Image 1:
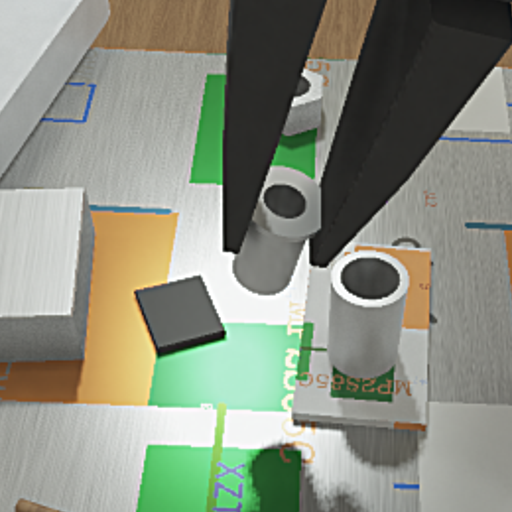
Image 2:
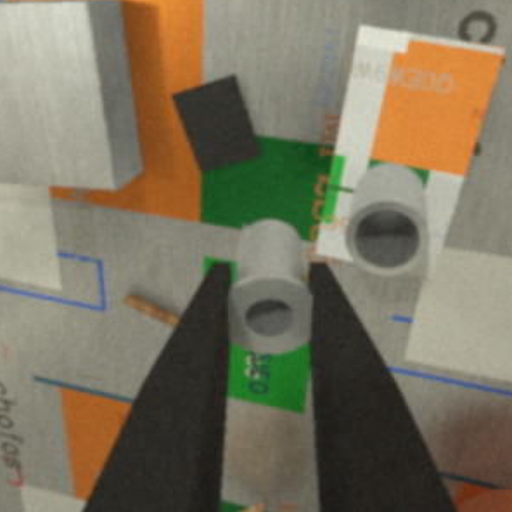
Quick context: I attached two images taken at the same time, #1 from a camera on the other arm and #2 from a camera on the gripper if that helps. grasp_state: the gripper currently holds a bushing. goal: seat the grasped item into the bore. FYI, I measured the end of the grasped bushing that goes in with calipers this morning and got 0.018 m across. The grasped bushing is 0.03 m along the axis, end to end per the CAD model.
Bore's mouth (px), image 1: (370, 278)
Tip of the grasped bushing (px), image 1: (261, 270)
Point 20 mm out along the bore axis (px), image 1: (375, 227)
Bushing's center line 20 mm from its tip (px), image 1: (276, 226)
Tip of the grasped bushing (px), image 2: (269, 245)
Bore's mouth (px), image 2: (386, 239)
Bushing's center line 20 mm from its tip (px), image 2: (269, 290)
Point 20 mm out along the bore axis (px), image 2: (384, 274)
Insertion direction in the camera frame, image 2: [0.22, -0.42, 0.88]
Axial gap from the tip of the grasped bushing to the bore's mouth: 6.0 mm
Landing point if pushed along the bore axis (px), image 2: (274, 236)
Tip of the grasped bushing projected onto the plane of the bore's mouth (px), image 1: (262, 285)

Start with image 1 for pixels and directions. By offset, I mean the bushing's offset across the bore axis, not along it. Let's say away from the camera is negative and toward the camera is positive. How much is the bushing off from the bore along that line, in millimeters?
+5.2 mm

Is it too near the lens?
Yes

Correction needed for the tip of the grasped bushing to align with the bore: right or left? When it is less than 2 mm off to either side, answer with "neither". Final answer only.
Right

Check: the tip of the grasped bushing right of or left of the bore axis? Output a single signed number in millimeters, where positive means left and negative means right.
32.5

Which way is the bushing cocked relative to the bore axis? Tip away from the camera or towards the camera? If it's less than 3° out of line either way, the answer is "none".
Away

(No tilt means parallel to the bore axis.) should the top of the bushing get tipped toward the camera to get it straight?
no

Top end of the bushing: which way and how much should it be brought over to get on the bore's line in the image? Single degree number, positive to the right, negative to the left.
-13°

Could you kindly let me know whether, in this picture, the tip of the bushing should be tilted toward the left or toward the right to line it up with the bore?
The tip should be tilted toward the right.
